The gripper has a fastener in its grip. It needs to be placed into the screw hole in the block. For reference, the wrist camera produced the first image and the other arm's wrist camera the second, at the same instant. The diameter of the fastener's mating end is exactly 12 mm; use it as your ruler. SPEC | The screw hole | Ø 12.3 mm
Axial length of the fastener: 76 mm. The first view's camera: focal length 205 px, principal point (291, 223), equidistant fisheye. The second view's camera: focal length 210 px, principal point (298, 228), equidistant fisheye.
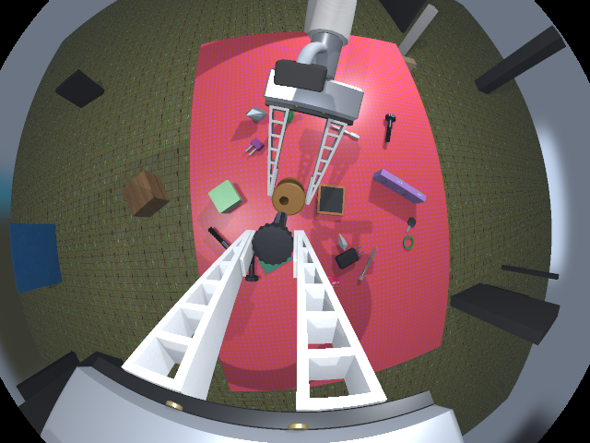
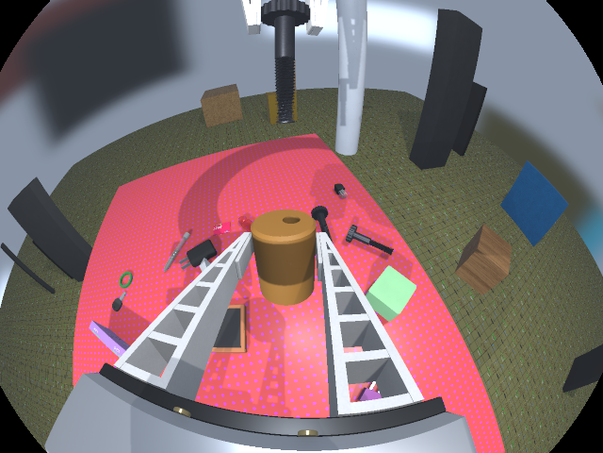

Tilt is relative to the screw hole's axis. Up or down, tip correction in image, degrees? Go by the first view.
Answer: Up 4°
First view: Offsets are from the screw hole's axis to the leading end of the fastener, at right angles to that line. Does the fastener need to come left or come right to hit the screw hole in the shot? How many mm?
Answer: Left, 1.5 mm
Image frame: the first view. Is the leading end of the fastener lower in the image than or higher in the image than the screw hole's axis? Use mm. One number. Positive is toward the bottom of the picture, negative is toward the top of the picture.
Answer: 0.9
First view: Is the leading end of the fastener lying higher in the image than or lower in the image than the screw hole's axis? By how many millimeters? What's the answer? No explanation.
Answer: 0.9 mm lower
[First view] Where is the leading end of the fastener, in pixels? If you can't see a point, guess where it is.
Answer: (281, 216)
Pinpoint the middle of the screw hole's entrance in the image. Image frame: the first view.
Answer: (284, 200)
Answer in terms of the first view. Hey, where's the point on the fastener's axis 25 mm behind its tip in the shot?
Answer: (279, 224)
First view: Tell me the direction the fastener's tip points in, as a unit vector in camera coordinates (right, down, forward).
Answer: [0.03, -0.29, 0.96]
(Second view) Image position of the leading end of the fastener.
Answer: (285, 122)
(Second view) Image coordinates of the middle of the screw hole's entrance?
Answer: (291, 219)
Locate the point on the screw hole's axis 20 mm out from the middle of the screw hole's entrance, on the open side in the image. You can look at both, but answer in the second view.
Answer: (290, 191)
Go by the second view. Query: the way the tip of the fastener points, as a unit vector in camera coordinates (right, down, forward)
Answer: [0.00, 0.85, 0.53]
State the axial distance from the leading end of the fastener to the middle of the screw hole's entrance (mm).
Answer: 64.0
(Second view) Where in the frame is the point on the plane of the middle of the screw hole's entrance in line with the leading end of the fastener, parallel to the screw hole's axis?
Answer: (288, 219)
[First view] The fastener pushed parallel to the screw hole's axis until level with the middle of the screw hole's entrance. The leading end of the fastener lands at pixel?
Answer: (285, 201)
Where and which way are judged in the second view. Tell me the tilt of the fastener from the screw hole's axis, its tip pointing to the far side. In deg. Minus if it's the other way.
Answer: 3
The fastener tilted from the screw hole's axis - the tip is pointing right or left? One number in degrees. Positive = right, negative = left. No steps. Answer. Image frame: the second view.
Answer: -1
